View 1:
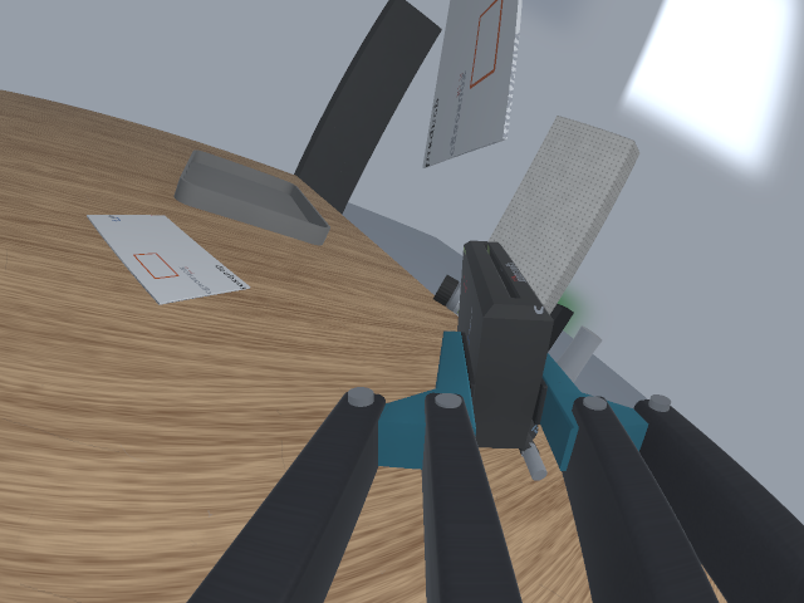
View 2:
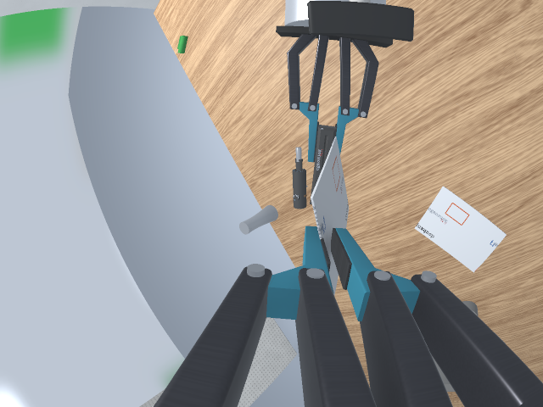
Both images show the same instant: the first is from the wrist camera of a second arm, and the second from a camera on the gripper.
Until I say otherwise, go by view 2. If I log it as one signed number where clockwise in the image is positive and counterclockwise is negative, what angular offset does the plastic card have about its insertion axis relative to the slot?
-18°
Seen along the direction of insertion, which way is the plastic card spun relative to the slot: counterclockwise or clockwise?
It's spun counterclockwise.
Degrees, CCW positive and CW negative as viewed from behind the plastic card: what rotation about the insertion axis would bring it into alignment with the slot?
-18°
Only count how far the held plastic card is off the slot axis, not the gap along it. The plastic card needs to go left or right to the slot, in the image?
Left
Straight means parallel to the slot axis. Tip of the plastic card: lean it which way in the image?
Left
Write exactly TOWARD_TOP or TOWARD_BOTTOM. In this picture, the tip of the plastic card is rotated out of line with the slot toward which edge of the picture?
TOWARD_TOP
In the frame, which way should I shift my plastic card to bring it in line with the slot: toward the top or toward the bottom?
bottom
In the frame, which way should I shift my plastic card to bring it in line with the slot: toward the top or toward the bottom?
bottom
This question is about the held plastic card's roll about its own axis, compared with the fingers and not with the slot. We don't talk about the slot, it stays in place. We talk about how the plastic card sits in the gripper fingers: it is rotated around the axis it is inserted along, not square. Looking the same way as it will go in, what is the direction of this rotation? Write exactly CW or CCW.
CCW
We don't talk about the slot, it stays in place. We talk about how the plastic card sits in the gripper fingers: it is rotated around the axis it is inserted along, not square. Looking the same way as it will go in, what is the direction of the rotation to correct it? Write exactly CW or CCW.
CW
